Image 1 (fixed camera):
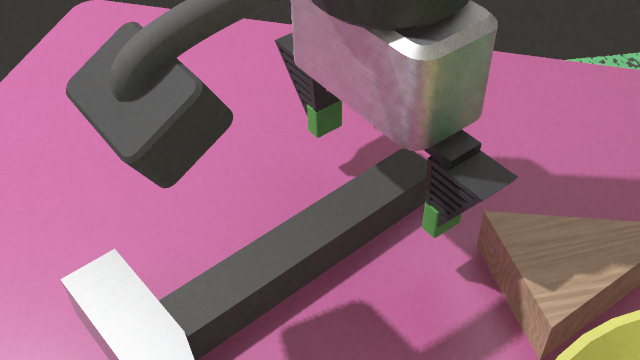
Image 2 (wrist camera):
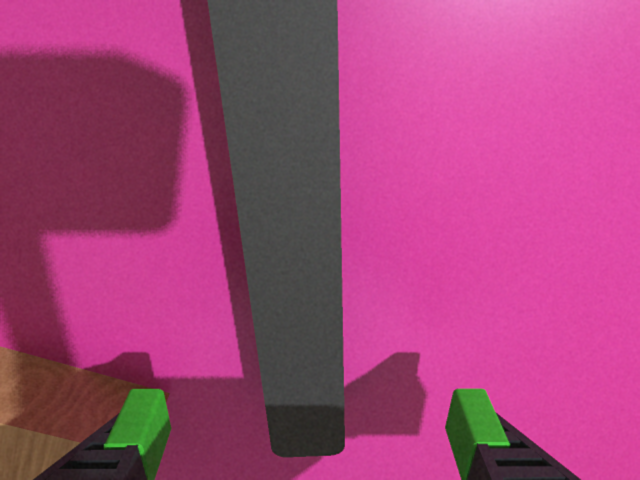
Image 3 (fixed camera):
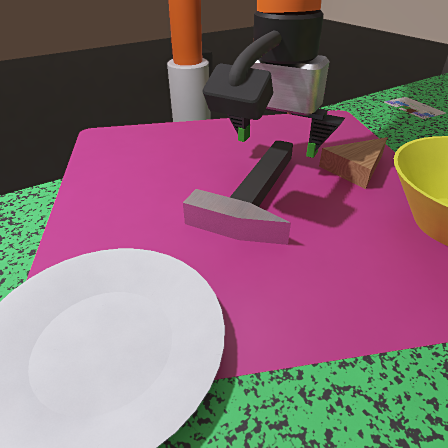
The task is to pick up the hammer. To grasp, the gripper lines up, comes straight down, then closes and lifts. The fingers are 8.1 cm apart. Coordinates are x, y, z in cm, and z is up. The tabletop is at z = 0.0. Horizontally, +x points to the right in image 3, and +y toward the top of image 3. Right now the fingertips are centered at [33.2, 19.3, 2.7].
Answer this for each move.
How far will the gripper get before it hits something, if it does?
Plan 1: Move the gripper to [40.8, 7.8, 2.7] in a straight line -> About 7.9 cm
